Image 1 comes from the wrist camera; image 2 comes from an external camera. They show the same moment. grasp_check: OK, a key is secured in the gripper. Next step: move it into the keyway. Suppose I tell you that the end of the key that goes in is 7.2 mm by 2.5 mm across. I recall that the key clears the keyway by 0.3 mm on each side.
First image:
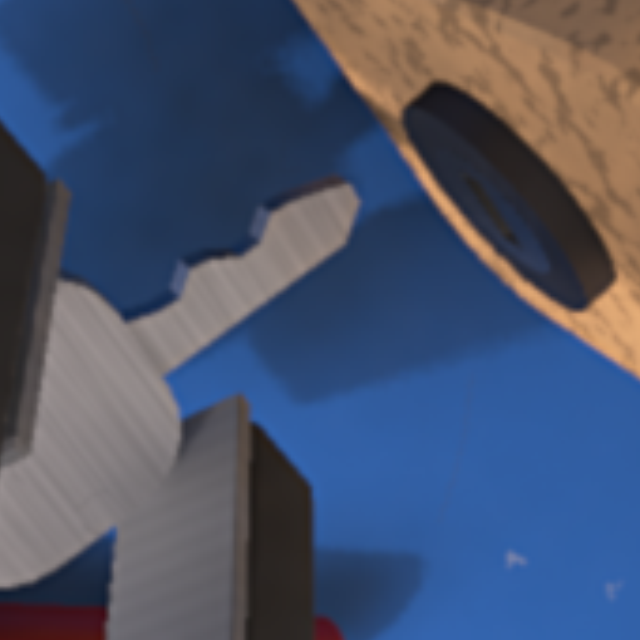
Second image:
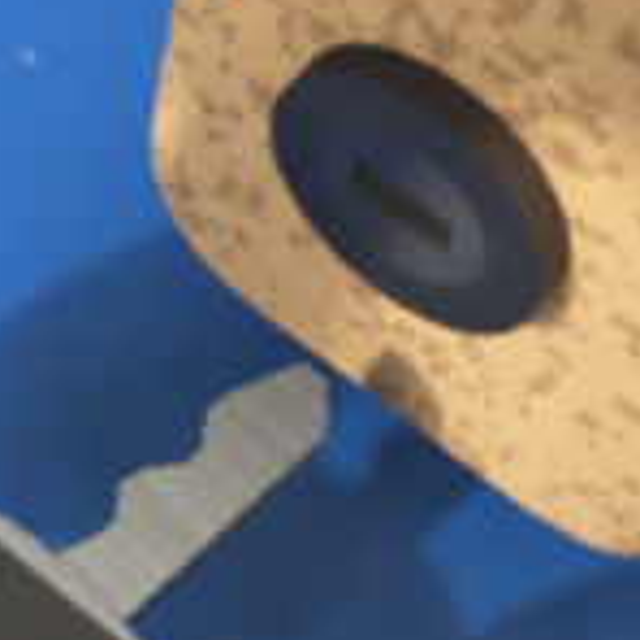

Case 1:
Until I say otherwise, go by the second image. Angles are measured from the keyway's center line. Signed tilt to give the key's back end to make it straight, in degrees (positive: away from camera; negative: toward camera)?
-3°
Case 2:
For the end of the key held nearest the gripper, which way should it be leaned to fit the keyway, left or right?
right
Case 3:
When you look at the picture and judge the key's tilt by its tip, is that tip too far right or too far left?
The tip is too far right.
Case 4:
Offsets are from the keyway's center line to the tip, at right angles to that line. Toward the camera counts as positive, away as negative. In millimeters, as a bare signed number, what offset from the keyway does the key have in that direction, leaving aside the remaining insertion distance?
-16.1
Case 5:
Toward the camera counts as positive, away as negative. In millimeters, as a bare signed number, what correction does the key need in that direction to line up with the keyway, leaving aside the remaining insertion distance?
16.1
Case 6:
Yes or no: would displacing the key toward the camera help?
Yes
